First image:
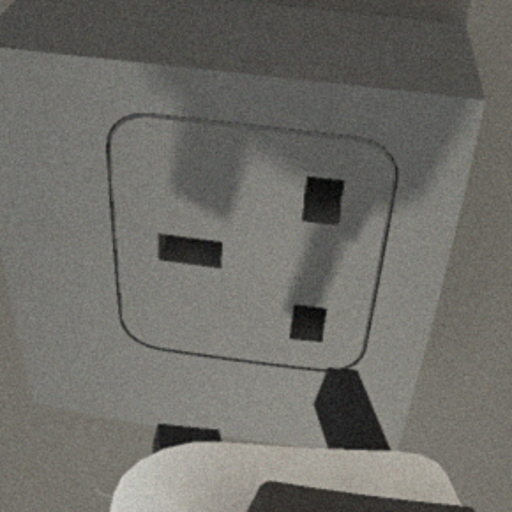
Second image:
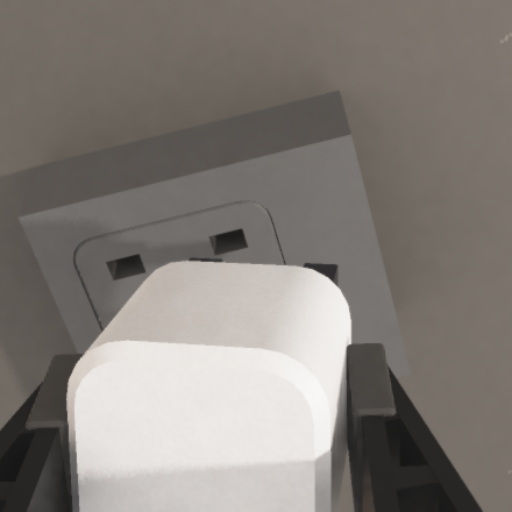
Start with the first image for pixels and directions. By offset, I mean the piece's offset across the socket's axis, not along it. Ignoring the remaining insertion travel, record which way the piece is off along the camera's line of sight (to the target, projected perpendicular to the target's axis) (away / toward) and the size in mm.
Away, 16.1 mm

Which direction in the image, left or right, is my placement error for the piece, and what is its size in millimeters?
Right, 4.3 mm

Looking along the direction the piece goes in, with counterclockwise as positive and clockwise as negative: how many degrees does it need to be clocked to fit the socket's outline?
13°

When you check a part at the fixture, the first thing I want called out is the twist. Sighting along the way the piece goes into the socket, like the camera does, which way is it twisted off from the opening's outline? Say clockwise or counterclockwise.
clockwise

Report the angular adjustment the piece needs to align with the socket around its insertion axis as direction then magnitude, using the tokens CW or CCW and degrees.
CCW 13

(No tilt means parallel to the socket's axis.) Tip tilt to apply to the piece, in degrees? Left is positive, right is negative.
-15°

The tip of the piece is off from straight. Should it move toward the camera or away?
toward

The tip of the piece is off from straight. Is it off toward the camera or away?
away

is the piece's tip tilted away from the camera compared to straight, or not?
yes
